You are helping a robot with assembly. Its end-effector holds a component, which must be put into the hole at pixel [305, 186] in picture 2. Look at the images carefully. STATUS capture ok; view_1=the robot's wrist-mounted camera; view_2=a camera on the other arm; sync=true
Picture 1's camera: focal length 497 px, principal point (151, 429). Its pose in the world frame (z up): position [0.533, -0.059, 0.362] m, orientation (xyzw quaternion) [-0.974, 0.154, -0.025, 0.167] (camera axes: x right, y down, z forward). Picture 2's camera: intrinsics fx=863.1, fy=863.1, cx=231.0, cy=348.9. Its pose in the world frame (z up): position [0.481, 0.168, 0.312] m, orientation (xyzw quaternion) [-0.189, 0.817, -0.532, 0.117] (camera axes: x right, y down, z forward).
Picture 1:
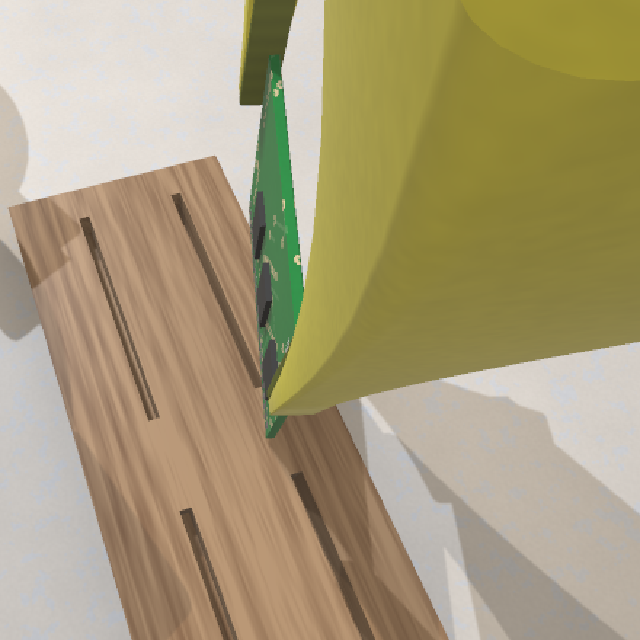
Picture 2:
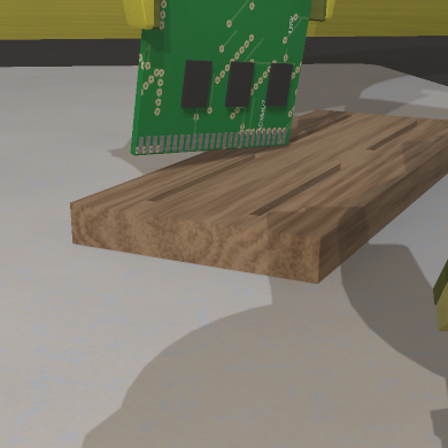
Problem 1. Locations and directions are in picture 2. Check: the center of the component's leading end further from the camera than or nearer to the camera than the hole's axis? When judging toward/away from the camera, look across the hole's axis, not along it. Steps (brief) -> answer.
Picture 2: lower end at (215, 149), hole at (305, 186)
Picture 1: lower end at (260, 316), hole at (116, 310)
Let g be the gap along the axis, d the offset away from picture 2's camera, and s the offset to the right in picture 2
s ≈ -20.0 mm
In picture 2 it looks 7.8 mm out along the axis: 0.97 g + 0.23 d + 0.01 s = 7.8
In picture 1 it looks -4.4 mm out along the axis: 0.55 g - 0.69 d - 0.47 s = -4.4
Solving: g = 2.9 mm, d = 22.3 mm
So: further

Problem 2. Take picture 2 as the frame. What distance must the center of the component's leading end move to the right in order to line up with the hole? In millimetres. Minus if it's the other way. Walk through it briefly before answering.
Lower end at (215, 149), hole at (305, 186)
Gap along the axis ≈ 3.1 mm
Pushed straight in, it lands at (215, 162)
Its miss has a component of 89.9 px to the left
Scale that way ≈ 4.5 px/mm
Offset = 89.9 / 4.5 = 20.0 mm
So: 20.0

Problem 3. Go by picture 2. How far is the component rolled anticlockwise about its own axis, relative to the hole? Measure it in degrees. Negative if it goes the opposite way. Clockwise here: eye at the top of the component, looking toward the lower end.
-17

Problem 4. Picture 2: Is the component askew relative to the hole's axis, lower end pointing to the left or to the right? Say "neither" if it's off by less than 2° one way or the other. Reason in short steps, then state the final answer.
Lower end at (215, 149)
30 mm back along its center line: (234, 12)
If it were straight, that would be at (216, 10)
The difference has a component of 17.9 px to the right
At about 4.57 px/mm, that's 17.9 / 4.57 = 3.9 mm
Its top leans asin(3.9 / 30) = 7° that way, so its lower end points to the left
So: left
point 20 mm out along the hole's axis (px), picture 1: (108, 246)
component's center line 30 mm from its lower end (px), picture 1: (283, 221)
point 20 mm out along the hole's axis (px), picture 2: (310, 87)
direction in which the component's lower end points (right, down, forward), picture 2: [-0.14, 0.90, 0.41]
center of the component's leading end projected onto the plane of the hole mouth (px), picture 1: (257, 324)
